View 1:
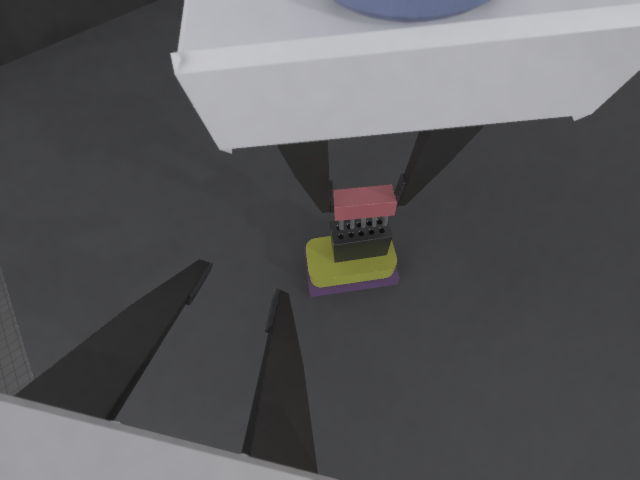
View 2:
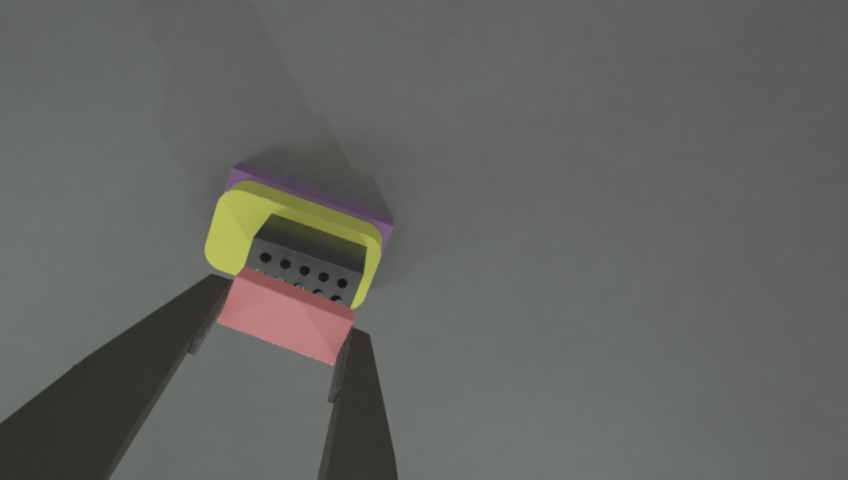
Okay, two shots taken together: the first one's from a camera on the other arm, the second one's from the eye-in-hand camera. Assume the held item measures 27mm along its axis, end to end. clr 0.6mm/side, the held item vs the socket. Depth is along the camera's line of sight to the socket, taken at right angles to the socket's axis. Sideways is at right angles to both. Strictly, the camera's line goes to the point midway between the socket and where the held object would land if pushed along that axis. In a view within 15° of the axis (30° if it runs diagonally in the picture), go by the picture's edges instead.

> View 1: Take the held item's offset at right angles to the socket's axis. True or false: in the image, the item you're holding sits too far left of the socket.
False

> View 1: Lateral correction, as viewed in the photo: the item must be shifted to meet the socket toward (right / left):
Left

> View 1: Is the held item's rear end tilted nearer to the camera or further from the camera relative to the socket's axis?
further

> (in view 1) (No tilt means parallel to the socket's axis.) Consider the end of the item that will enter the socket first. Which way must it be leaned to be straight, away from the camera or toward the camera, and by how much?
Away from the camera, 9°

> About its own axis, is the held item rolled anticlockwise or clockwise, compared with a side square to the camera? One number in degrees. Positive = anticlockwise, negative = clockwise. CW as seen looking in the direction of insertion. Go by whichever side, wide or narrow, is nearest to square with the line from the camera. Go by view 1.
+10

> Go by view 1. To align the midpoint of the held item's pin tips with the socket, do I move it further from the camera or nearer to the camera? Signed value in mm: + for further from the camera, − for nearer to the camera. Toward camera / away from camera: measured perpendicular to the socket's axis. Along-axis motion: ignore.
+1.6

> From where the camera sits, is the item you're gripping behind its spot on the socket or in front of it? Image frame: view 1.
In front

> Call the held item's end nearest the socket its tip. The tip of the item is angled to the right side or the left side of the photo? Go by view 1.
It is angled to the right side.

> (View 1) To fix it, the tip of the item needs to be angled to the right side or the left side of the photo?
It needs to be angled to the left side.

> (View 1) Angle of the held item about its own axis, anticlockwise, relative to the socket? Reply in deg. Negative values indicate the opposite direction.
-4

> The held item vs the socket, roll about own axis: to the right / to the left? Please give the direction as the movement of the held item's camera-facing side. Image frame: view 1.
left
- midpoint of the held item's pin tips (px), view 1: (362, 222)
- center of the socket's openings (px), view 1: (360, 228)
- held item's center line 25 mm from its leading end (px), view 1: (363, 198)
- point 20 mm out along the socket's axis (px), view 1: (361, 214)
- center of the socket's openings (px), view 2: (301, 279)
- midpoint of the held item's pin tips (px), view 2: (295, 297)
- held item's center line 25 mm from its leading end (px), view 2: (286, 319)
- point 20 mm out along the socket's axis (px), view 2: (292, 301)
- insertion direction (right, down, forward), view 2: [-0.06, -0.33, 0.94]
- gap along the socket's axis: 12.4 mm
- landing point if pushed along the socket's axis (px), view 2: (301, 284)
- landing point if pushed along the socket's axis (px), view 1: (361, 230)

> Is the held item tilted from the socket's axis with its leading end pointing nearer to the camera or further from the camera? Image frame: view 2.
further
